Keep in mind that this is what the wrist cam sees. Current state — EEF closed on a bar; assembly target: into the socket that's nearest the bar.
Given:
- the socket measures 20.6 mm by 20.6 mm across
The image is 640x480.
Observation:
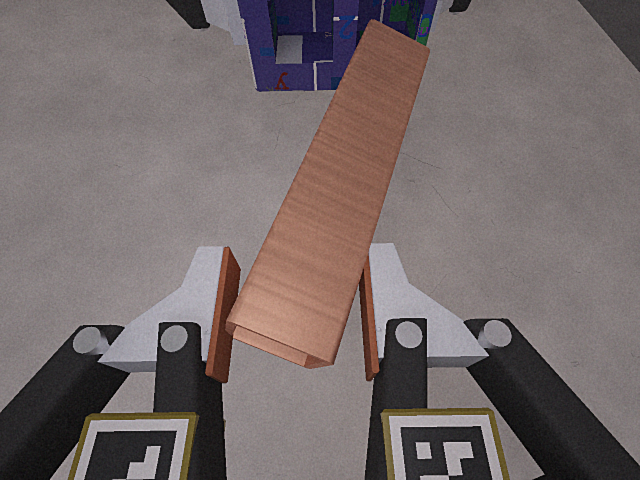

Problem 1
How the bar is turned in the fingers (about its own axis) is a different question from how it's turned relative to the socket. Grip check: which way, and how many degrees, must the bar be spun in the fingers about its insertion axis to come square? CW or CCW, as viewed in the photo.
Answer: CCW 17.0°
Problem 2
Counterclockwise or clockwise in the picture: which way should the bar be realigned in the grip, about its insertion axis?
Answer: counterclockwise
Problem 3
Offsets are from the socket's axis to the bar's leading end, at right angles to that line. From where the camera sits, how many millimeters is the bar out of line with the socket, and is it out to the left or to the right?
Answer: 2 mm, to the left
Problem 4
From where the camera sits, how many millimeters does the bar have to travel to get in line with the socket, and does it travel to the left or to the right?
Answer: 2 mm, to the right
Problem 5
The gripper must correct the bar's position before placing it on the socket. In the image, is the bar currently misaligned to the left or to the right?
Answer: To the left
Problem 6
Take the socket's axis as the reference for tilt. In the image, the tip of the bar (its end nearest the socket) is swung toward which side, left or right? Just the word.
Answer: right
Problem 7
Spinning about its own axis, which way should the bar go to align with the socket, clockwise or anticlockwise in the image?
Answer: It should go anticlockwise.
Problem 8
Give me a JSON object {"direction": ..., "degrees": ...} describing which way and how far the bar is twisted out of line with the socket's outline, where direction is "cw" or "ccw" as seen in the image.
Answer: {"direction": "cw", "degrees": 17.3}
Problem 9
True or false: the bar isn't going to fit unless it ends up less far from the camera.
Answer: True
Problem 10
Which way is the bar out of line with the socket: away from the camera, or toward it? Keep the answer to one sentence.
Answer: It is out of line away from the camera.
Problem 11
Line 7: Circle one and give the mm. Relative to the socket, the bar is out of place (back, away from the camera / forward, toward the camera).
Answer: Back, away from the camera, 1 mm
